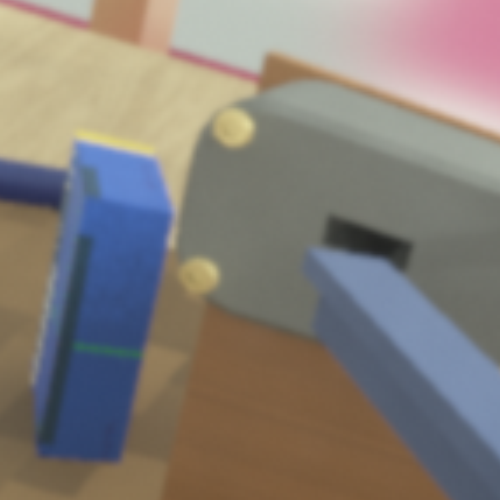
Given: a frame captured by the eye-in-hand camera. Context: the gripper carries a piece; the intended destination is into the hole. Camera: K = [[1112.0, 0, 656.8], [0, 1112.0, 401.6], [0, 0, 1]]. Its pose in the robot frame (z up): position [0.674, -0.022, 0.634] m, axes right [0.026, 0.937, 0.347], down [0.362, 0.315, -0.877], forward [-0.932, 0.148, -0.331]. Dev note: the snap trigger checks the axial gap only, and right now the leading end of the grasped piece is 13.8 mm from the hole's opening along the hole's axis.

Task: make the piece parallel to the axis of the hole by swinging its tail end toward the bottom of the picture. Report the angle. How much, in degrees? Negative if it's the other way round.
-9

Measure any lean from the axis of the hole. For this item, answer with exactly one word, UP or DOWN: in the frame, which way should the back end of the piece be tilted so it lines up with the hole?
UP

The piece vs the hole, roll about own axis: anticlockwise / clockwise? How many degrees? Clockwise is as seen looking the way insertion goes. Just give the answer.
0°

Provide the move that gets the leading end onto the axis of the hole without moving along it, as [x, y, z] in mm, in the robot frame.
[0.0, 0.2, -0.1]

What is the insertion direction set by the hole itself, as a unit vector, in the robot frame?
[-1.00, 0.00, 0.00]

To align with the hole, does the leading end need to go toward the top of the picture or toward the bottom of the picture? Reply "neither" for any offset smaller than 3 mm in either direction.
neither

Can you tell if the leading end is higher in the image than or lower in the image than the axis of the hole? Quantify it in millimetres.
0 mm

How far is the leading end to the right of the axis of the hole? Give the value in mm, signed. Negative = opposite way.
0

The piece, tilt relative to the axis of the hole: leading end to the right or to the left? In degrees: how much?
31° left

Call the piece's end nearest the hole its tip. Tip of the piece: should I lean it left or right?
Right.

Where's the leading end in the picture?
[336, 292]

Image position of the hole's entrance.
[360, 268]

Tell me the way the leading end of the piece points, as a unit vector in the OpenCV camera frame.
[-0.54, -0.45, 0.71]

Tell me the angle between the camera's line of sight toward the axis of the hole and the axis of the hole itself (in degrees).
20

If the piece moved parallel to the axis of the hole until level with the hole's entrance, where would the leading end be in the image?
[359, 267]

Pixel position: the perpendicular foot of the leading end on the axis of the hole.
[338, 293]

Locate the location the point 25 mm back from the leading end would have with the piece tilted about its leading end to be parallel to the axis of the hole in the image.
[285, 349]
